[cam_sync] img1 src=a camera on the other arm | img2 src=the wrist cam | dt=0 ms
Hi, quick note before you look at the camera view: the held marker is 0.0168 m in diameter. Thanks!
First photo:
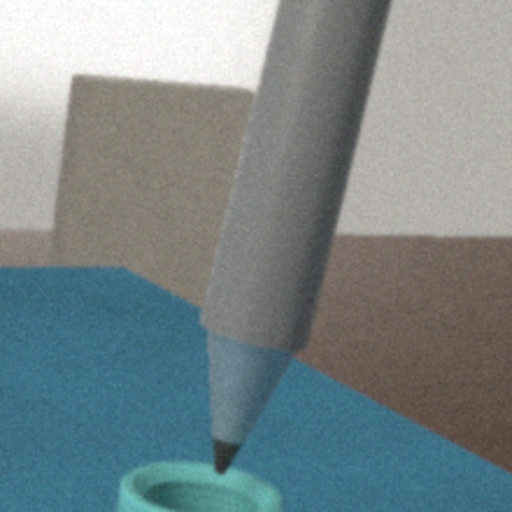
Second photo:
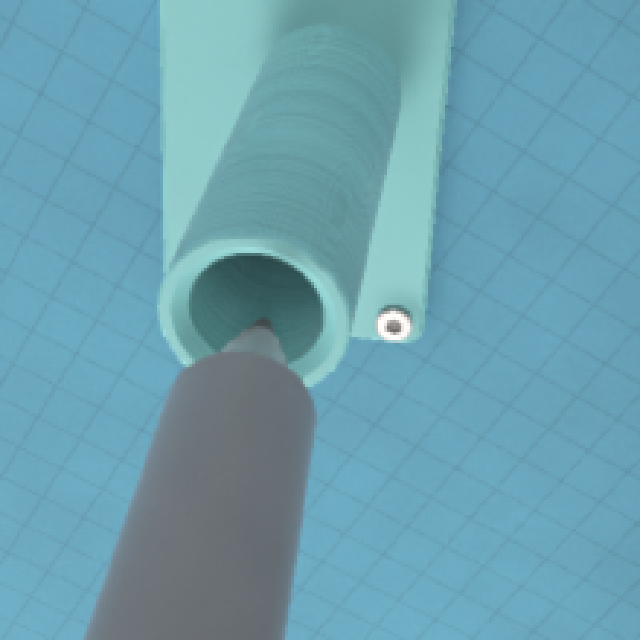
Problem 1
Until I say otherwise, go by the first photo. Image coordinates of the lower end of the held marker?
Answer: (219, 472)
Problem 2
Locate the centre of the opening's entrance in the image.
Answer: (202, 489)
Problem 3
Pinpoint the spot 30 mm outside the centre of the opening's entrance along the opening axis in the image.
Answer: (228, 296)
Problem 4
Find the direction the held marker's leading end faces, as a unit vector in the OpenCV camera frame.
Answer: [-0.24, 0.97, 0.02]
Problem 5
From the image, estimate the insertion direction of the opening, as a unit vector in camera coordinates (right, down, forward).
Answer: [-0.13, 0.99, 0.08]
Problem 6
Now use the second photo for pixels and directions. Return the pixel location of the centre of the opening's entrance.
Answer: (253, 319)
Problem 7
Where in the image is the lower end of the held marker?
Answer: (263, 323)
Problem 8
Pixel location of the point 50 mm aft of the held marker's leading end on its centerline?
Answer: (200, 585)
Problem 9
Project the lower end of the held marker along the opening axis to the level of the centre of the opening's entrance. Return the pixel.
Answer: (267, 310)
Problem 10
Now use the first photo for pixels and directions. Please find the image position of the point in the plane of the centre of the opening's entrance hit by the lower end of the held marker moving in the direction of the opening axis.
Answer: (217, 490)
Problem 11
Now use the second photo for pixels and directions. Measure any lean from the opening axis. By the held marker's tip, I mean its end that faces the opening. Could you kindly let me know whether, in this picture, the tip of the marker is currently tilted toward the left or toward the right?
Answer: The tip is tilted toward the left.
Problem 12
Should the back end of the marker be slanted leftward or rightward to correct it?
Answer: It should be slanted leftward.
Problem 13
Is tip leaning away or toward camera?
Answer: away
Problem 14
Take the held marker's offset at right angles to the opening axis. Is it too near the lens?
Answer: Yes
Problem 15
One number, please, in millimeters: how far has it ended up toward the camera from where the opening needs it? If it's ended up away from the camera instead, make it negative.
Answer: +1.9 mm
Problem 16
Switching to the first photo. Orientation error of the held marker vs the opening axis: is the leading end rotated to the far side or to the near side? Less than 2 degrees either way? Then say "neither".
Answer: near side
